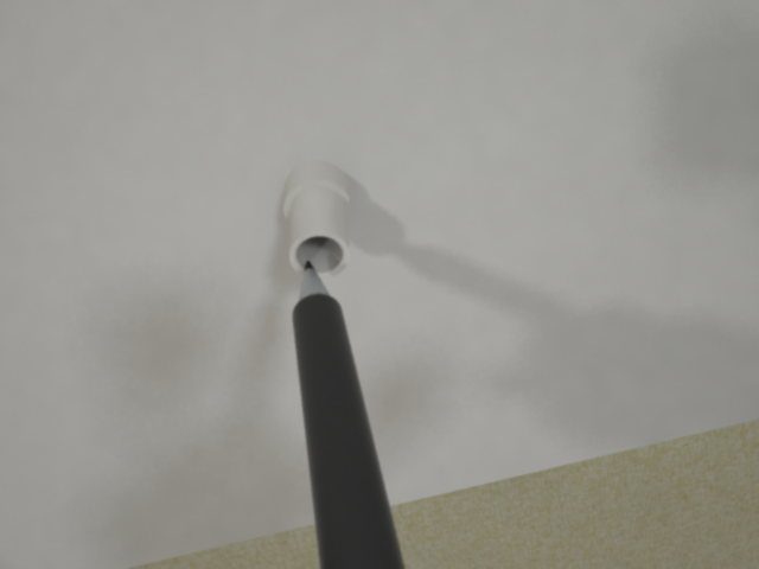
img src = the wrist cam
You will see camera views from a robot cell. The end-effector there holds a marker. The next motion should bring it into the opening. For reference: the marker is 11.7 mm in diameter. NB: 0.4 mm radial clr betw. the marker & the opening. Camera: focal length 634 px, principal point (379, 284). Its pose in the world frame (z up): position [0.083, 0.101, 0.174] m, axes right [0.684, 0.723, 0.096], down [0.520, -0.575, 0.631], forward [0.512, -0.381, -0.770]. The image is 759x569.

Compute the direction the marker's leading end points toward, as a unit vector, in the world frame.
[0.06, -0.17, -0.98]

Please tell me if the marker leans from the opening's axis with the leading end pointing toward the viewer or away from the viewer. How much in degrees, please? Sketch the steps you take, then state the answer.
If it were straight, the marker would be seen about 37° from end-on
It's seen about 28° from end-on
Its tail end leans 37 - 28 = 9° toward the viewer, so its leading end points away from the viewer
So: 9 deg away

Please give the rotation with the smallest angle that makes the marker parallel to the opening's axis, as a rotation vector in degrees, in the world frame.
[10, 4, 0]

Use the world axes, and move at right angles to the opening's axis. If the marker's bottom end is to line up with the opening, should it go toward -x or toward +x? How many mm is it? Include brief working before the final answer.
Move to the right ≈ 3.1 mm, along [0.72, 0.70, 0.00]
Move away from the viewer ≈ -0.2 mm, along [0.70, -0.72, 0.00]
x: 3.1 × 0.72 + -0.2 × 0.7 = 2.1 mm
So: 2.1 mm +x

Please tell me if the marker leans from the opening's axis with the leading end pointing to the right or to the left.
Left

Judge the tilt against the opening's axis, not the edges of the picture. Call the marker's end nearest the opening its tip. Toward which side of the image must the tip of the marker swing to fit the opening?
Right

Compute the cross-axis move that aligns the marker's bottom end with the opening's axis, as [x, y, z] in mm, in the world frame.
[2.1, 2.3, 0.0]

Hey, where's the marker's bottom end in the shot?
(308, 262)

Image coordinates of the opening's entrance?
(319, 256)

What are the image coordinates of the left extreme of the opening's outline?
(296, 256)

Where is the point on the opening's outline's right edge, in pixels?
(342, 255)

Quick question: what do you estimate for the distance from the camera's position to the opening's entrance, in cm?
17.3 cm

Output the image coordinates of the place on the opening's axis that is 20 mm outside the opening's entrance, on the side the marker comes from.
(321, 304)

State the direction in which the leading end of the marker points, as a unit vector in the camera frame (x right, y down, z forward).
[-0.18, -0.49, 0.85]

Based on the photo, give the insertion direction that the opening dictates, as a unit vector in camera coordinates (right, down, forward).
[-0.10, -0.63, 0.77]

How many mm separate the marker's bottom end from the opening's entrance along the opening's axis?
2.4 mm
